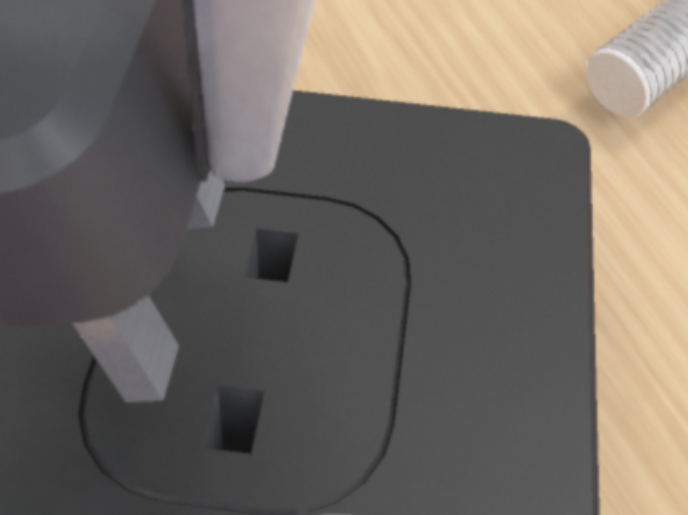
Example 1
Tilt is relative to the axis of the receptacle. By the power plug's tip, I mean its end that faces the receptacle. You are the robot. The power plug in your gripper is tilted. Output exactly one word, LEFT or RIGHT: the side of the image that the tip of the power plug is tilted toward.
RIGHT

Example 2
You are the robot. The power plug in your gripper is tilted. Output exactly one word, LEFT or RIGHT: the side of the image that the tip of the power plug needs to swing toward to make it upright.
LEFT

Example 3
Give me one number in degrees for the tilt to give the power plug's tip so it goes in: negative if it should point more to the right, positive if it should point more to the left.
+17°

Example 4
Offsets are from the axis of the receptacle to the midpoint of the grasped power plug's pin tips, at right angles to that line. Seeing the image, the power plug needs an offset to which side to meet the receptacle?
The right

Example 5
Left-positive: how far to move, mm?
-7.5 mm

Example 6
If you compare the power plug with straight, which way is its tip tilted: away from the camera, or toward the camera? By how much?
Toward the camera, 5 degrees

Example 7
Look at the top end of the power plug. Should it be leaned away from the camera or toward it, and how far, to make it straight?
Toward the camera, 5 degrees
